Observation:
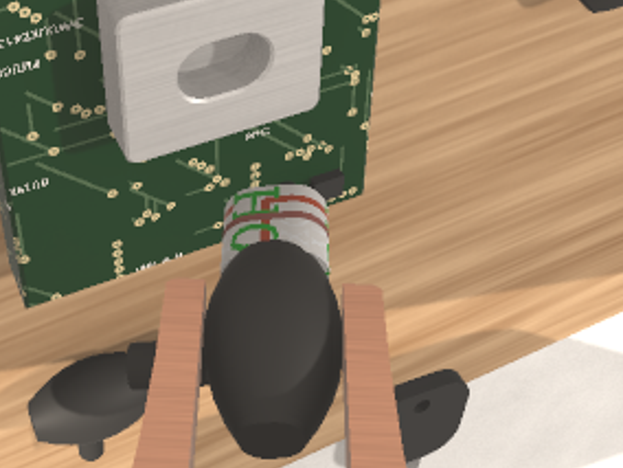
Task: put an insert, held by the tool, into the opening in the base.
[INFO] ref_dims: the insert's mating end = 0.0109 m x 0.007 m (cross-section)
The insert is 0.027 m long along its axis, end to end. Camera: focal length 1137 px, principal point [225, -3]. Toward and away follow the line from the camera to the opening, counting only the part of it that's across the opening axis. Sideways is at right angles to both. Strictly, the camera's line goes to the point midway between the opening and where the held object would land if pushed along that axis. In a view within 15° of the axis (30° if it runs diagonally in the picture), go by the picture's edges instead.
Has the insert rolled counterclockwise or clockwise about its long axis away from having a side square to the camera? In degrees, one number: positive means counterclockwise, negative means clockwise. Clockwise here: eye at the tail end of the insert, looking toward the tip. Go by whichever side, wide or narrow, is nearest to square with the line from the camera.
+9
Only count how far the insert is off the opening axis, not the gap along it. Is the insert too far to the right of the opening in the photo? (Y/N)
N
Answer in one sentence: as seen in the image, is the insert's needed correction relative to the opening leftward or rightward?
Its needed correction is rightward.
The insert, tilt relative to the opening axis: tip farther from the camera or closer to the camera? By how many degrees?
farther, 12°
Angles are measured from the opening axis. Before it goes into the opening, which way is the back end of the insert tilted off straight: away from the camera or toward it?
The back end is tilted 12° toward the camera.
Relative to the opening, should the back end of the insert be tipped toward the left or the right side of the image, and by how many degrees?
Toward the right side, 24 degrees
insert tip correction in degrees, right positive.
-24
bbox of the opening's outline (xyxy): [179, 35, 271, 100]
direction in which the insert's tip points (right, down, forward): [0.05, -0.58, 0.81]
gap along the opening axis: 23.3 mm
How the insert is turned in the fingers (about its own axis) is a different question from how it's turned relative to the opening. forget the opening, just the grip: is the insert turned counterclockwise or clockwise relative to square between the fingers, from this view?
counterclockwise
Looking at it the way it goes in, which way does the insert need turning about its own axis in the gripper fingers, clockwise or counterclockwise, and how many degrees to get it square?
9° clockwise
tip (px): [276, 208]
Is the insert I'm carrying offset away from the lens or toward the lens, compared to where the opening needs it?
It's offset toward the lens.
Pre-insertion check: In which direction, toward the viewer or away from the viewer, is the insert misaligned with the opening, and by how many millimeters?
Toward the viewer, 1.9 mm
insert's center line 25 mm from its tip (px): [271, 417]
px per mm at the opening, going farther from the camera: 5.8
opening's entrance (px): [225, 68]
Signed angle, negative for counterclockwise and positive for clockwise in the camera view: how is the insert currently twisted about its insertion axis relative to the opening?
-9°
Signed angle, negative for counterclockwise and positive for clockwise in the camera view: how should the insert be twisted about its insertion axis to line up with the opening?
9°
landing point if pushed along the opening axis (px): [192, 77]
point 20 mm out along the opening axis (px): [299, 176]
